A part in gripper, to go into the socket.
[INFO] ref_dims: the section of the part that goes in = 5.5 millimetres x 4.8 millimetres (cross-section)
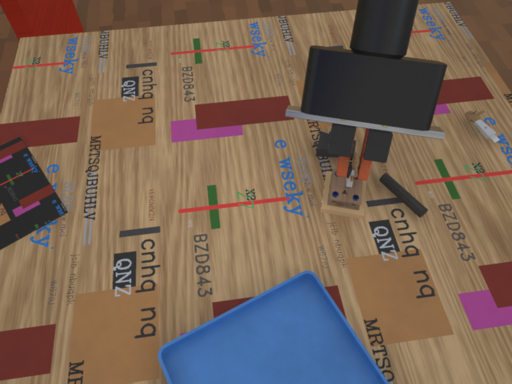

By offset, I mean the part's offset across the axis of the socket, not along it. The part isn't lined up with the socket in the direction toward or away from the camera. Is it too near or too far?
Too far

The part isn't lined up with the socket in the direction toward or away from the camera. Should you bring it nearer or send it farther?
Nearer
